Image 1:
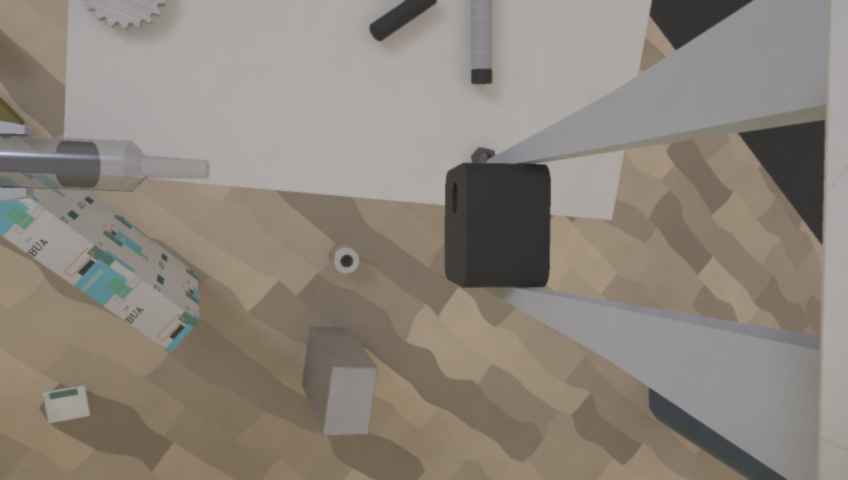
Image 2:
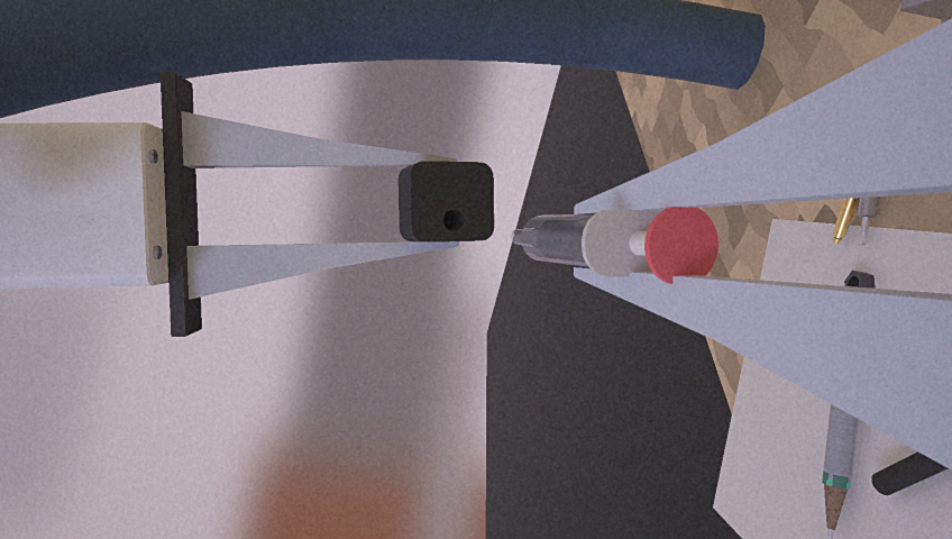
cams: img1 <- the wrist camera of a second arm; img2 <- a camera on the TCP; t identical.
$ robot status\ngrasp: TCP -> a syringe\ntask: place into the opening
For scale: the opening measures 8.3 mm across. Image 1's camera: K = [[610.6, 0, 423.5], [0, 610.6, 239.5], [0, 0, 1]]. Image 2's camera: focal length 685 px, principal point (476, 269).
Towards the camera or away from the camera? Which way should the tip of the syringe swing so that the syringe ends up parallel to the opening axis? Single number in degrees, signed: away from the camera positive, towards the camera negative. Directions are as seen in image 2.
-1
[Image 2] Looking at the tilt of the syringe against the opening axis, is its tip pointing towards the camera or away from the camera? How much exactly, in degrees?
Away, 1°
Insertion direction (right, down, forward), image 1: [0.99, 0.01, 0.12]
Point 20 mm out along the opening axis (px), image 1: (377, 196)
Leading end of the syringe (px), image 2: (518, 236)
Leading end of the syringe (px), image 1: (207, 169)
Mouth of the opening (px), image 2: (453, 220)
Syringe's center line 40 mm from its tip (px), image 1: (31, 162)
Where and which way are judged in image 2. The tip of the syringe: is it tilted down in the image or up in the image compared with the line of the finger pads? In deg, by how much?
Up, 1°
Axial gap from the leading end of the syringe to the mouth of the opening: 61.7 mm
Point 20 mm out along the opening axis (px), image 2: (471, 219)
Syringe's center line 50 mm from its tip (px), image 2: (600, 241)
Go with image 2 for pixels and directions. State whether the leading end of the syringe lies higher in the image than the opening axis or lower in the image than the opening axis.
Lower
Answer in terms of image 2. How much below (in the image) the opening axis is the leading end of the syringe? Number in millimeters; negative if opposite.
6.2
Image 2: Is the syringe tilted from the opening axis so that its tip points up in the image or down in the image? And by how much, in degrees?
Up, 1°
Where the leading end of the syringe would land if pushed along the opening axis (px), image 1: (454, 173)
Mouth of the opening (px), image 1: (454, 197)
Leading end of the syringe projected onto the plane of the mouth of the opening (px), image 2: (454, 236)
